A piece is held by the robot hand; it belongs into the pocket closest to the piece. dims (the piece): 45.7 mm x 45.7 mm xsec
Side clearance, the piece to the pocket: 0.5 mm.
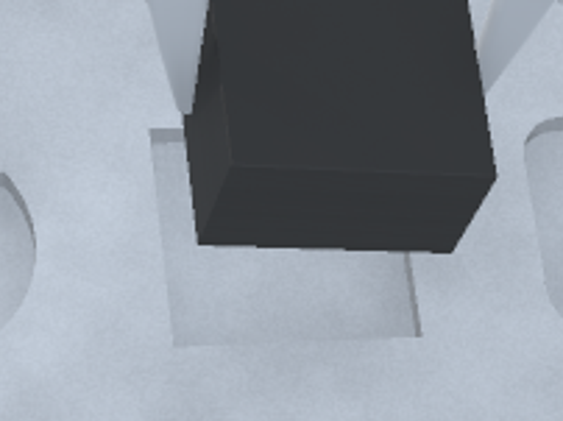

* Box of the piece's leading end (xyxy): [170, 19, 451, 254]

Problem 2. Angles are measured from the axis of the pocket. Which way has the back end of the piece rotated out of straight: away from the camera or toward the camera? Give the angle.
Away from the camera, 2°

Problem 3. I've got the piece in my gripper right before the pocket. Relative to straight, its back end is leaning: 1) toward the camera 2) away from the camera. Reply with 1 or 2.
2
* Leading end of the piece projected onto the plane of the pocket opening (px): [285, 240]
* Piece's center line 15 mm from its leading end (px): [332, 87]
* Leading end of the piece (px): [310, 136]
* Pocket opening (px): [284, 232]

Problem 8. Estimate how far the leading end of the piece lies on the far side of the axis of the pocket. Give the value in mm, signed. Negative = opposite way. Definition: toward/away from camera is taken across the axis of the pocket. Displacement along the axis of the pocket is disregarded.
-1.7

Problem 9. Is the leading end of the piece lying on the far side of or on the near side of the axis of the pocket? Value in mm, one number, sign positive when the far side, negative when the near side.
-1.7
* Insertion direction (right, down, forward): [-0.14, 0.36, 0.92]
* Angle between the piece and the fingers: 7°
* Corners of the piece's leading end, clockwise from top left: [170, 19], [416, 33], [451, 254], [196, 246]

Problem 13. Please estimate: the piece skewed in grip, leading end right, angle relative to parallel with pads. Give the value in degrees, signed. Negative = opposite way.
-7
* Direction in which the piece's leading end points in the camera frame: [-0.26, 0.36, 0.89]

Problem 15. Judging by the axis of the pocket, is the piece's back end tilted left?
No

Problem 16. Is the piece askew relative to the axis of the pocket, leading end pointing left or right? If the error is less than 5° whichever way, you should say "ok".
Left

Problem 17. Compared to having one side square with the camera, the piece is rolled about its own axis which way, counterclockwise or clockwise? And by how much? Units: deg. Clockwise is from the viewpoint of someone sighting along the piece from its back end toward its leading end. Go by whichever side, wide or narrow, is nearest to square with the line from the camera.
Counterclockwise, 28°
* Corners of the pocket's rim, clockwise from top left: [148, 128], [389, 122], [422, 336], [173, 347]
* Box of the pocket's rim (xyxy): [148, 122, 422, 347]
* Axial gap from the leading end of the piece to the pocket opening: 34.9 mm
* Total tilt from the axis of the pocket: 7°
